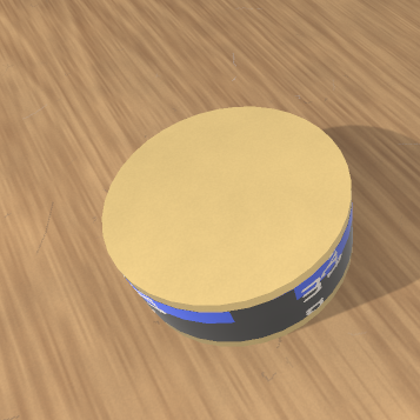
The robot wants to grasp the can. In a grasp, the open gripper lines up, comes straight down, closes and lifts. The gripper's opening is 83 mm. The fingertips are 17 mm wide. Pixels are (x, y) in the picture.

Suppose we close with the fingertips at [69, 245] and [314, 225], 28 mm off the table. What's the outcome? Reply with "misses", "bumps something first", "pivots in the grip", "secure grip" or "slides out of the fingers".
bumps something first
